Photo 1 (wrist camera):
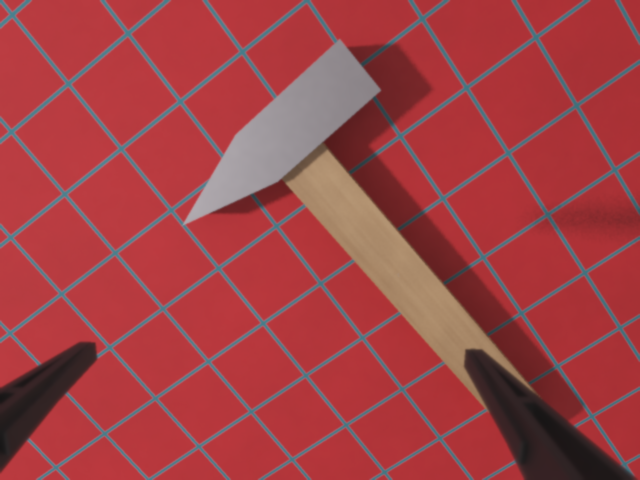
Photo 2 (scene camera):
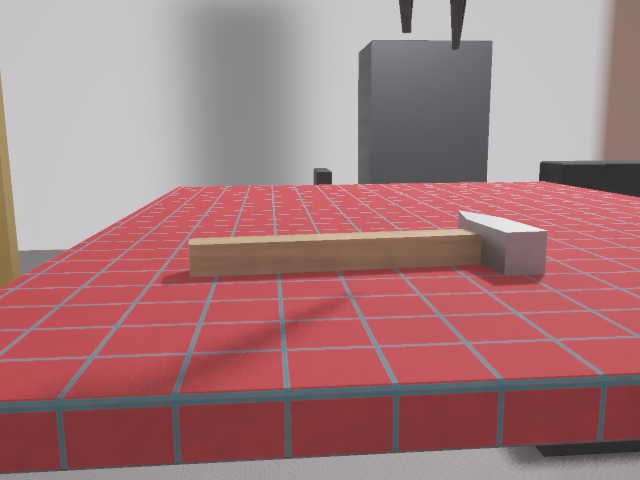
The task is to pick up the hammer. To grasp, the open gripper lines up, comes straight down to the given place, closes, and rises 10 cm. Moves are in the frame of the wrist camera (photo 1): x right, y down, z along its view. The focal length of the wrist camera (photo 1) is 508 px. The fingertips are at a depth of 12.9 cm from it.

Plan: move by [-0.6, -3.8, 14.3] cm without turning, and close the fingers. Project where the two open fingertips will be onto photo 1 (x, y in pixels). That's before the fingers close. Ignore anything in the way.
[203, 220] and [377, 223]

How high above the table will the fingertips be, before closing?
1.7 cm

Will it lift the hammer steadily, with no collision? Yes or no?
No

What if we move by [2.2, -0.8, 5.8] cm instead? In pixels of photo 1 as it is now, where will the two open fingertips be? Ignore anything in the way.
[226, 295] and [479, 299]

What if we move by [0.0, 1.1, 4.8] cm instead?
[157, 352] and [425, 357]
